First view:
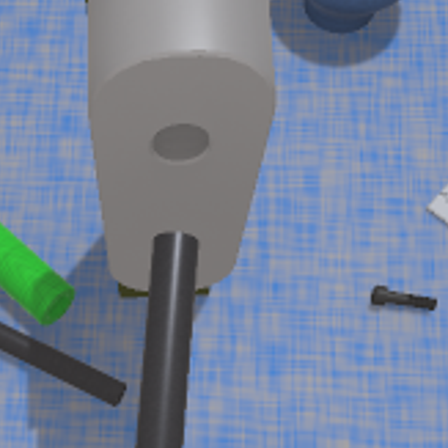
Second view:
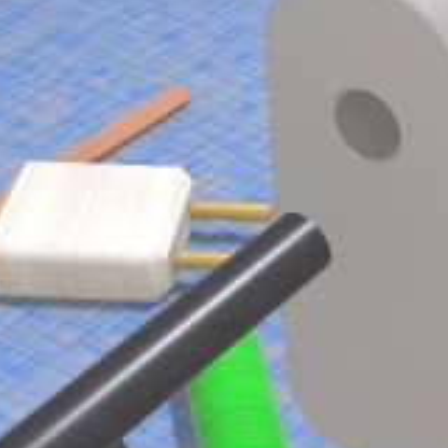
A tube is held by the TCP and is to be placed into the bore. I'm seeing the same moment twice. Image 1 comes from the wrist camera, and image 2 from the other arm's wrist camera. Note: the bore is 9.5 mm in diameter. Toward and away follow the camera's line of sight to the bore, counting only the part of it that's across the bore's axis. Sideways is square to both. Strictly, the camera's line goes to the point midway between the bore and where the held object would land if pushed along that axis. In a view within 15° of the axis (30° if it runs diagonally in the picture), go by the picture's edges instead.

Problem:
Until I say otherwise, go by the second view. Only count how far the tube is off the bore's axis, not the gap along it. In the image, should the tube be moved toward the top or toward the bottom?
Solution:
Top
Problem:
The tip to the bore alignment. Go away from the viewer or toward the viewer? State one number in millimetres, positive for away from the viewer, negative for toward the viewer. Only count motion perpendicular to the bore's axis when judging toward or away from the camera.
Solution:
-8.1
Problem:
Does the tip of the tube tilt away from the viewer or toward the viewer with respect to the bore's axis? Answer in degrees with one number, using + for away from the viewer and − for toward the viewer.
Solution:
-8
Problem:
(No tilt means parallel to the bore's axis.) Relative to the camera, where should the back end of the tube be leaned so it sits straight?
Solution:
Toward the camera
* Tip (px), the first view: [176, 242]
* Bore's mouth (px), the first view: [180, 145]
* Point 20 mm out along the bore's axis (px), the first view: [185, 255]
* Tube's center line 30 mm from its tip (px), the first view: [162, 408]
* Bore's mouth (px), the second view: [364, 127]
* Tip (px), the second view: [305, 241]
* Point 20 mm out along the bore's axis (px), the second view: [267, 206]
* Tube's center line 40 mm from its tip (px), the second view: [53, 445]
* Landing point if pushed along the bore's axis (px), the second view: [360, 194]
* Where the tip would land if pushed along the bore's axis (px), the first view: [173, 181]
